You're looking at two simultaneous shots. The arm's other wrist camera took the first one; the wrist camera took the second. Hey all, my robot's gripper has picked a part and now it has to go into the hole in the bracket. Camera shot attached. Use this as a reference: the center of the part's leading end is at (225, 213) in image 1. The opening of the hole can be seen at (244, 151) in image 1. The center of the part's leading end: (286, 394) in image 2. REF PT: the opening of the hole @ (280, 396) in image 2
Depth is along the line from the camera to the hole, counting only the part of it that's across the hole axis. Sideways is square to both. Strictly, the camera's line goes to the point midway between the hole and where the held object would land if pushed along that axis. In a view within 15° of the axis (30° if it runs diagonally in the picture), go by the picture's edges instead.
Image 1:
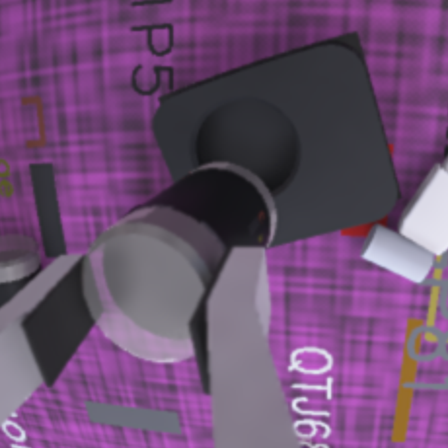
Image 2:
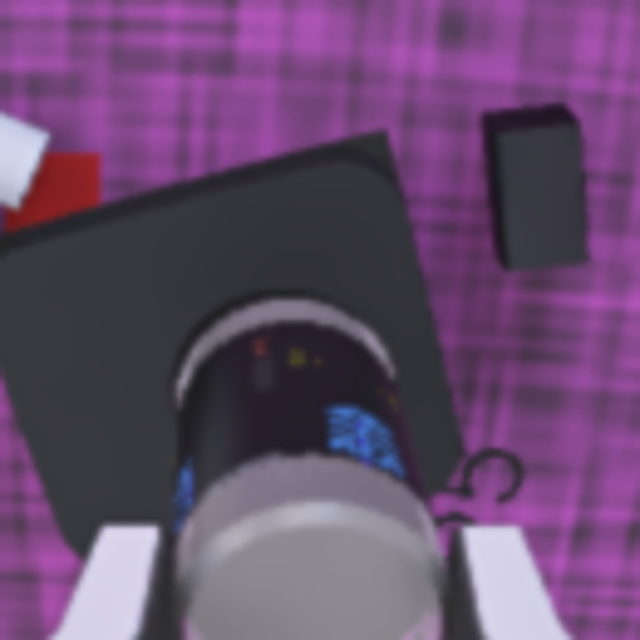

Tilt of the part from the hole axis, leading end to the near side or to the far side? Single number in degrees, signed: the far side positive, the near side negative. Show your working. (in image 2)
If it were straight, the part would be seen about 21° from end-on
It's seen about 28° from end-on
Its rear end leans 28 - 21 = 7° to the far side, so its leading end points to the near side
Answer: -7

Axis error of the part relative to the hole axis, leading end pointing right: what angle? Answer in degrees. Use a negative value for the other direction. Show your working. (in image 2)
Leading end at (286, 394)
50 mm back along its center line: (306, 557)
If it were straight, that would be at (281, 523)
The difference has a component of 26.2 px right
At about 7.02 px/mm, that's 26.2 / 7.02 = 3.7 mm
Its rear end leans asin(3.7 / 50) = 4° that way, so its leading end points left
Answer: -4

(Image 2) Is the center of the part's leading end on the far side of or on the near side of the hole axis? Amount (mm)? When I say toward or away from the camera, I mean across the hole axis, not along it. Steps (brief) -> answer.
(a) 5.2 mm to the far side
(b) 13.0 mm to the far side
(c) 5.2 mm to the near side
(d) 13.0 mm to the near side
Image 2: leading end at (286, 394), hole at (280, 396)
Image 1: leading end at (225, 213), hole at (244, 151)
Let g be the gap along the axis, d the offset away from image 2's camera, and s the offset to the right in image 2
s ≈ 1.1 mm
In image 2 it looks -0.5 mm out along the axis: 0.37 g + 0.93 d - 0.01 s = -0.5
In image 1 it looks 21.8 mm out along the axis: 0.36 g - 0.76 d + 0.54 s = 21.8
Solving: g = 31.4 mm, d = -13.0 mm
Answer: d

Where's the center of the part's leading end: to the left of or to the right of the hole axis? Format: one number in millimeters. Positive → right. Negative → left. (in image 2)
1.1
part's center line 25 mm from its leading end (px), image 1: (201, 238)
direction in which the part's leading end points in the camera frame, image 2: [-0.07, -0.56, 0.83]
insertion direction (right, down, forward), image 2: [0.00, -0.46, 0.89]
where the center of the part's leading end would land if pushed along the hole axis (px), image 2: (289, 336)
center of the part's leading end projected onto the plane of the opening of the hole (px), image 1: (243, 182)
